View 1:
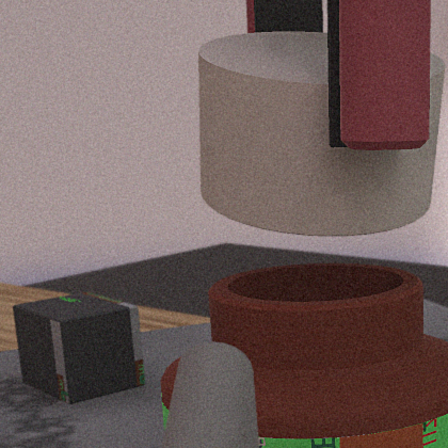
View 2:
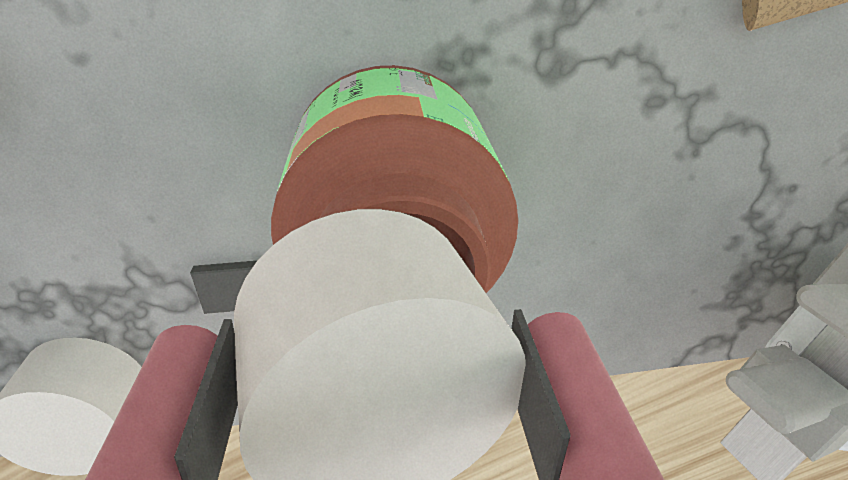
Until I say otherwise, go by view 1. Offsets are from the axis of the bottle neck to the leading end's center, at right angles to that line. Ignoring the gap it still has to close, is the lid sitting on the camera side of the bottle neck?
No
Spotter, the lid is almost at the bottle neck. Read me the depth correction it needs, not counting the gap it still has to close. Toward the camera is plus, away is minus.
+10.9 mm
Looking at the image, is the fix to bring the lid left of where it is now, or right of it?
The fix is to bring it left.
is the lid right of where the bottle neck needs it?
yes
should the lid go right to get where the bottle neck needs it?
no
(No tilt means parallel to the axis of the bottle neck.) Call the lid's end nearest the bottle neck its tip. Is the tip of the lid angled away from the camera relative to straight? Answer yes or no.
yes
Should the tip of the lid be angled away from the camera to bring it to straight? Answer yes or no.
no
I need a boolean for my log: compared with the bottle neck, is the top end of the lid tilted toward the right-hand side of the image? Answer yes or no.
yes
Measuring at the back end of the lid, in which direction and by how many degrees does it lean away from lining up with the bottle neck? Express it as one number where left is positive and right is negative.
-5°
